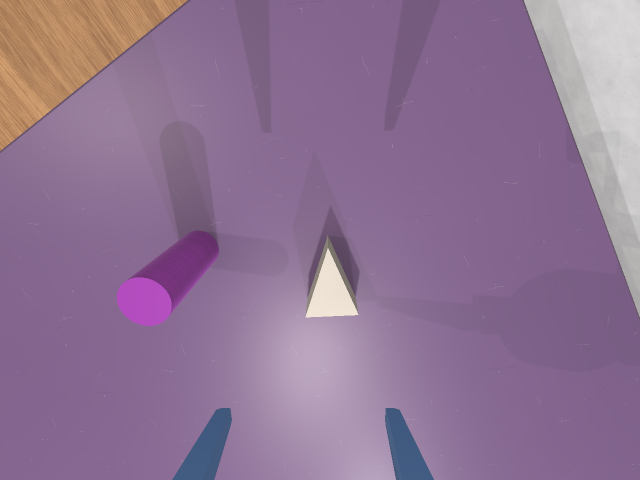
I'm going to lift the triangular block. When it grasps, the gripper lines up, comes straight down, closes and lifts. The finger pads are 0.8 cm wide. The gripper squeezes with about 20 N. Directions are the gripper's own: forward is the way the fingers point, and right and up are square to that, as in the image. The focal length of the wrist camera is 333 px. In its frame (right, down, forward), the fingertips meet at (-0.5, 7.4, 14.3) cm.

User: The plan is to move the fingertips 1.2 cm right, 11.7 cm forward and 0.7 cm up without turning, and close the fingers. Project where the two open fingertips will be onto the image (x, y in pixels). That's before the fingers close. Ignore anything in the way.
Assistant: (287, 280) and (375, 279)

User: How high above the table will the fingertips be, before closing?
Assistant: 0.8 cm

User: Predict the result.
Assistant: It's held firmly, and lifts cleanly.

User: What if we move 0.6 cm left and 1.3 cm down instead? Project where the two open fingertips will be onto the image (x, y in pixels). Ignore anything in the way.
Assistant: (220, 436) and (370, 436)

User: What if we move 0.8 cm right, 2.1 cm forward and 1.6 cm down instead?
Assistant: (261, 404) and (392, 404)

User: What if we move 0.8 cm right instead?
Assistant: (248, 413) and (403, 414)

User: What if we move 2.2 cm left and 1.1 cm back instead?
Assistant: (169, 436) and (334, 437)
